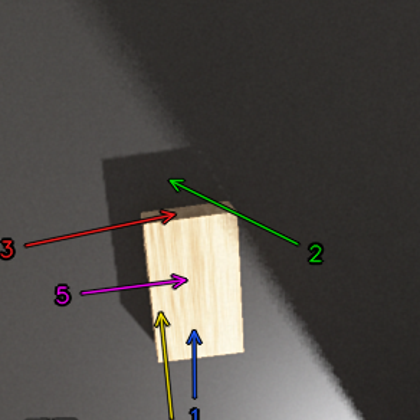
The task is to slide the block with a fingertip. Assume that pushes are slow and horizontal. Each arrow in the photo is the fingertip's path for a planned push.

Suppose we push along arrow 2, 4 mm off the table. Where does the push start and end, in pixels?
From (297, 244) to (170, 180)

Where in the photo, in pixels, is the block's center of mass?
(192, 283)

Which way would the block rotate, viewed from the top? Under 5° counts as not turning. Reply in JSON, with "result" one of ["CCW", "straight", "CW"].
{"result": "CCW"}
